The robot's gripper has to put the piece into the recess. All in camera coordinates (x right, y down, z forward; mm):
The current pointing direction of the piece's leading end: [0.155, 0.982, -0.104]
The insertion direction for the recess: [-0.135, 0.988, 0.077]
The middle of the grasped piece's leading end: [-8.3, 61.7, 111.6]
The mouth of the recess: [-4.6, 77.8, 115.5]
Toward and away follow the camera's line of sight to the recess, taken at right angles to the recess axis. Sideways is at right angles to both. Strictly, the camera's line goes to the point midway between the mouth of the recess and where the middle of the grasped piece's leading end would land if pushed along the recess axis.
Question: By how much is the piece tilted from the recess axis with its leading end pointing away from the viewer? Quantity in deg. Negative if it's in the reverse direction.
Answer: -10

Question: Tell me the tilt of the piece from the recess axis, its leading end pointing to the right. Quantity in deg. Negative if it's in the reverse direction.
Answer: 17

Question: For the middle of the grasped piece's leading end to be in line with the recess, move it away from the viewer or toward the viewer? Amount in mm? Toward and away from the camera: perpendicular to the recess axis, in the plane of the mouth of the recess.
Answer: away, 2.8 mm

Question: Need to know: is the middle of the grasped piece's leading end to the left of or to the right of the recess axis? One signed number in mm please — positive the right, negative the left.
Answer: -5.8
